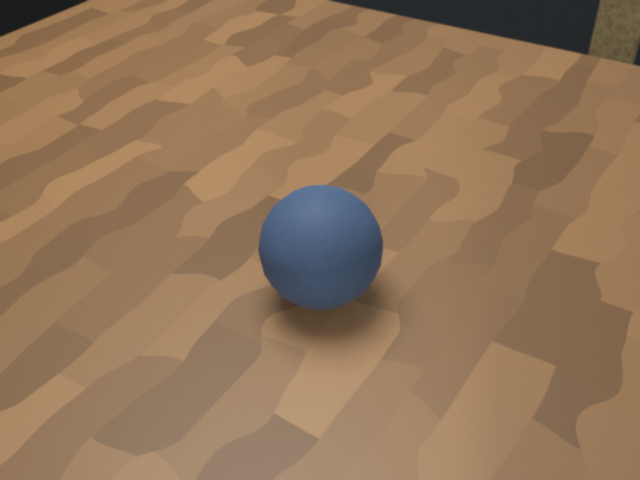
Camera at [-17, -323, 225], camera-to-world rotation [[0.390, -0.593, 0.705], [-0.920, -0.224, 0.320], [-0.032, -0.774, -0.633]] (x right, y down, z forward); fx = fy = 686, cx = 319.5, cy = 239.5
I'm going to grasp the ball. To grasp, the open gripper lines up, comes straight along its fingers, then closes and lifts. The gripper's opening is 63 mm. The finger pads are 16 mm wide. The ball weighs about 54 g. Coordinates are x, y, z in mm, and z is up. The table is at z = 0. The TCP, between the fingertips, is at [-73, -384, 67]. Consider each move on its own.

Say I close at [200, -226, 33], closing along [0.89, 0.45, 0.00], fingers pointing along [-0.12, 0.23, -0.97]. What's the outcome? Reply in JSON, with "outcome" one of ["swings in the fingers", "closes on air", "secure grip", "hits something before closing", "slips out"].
{"outcome": "secure grip"}

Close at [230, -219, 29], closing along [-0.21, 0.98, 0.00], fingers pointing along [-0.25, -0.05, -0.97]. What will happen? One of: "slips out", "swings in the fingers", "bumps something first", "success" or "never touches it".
slips out

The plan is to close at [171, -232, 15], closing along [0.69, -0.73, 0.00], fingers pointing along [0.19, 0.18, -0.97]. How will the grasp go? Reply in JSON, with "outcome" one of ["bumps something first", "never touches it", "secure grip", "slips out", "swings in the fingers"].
{"outcome": "bumps something first"}

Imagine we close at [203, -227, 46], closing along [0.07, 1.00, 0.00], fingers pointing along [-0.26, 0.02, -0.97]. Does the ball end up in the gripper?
No.

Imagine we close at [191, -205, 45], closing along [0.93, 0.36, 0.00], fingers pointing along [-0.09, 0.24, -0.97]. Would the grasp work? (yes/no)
no
